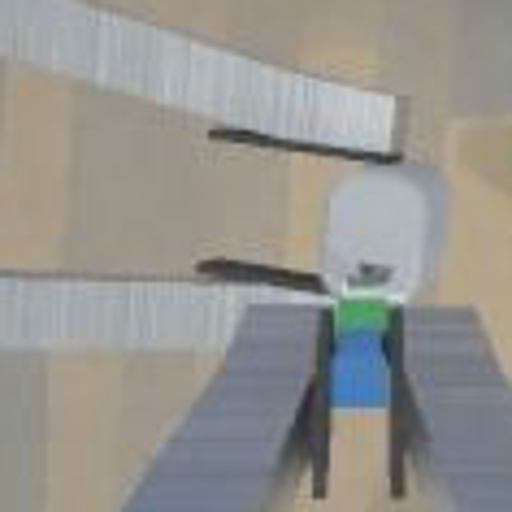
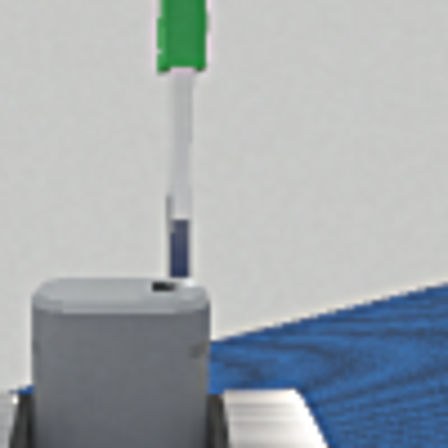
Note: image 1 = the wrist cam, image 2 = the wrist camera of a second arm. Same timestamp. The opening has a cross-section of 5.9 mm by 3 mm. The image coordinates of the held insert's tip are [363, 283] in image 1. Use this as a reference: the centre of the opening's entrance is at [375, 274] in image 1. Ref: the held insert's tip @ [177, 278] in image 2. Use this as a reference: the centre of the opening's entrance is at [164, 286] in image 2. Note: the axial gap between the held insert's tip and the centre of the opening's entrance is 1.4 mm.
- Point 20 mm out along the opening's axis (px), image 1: [351, 292]
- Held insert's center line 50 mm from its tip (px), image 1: [360, 354]
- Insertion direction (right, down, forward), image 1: [0.19, -0.20, 0.96]
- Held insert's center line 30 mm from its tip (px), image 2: [181, 29]
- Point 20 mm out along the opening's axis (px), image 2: [165, 124]
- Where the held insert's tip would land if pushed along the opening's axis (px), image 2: [177, 289]
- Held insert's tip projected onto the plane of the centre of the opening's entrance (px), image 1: [365, 282]
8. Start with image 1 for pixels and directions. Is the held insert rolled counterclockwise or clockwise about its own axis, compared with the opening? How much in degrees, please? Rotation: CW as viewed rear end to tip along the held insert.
Can't tell exactly from this view: somewhere between 18° clockwise and 14° counterclockwise. I'd look again from closer, or from another side.
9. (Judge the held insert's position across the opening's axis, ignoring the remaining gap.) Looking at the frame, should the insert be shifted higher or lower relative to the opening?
Higher
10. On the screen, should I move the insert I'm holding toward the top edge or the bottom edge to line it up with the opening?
top
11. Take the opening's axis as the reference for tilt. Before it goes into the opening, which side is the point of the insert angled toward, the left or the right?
It's angled toward the left.
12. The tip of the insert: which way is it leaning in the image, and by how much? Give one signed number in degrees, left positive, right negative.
11°
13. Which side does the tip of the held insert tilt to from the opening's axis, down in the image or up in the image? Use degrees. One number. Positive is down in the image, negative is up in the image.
-2
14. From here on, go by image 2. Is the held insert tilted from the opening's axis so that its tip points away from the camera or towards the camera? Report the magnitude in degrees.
Towards, 11°
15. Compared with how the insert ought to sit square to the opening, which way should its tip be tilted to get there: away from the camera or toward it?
Away from the camera
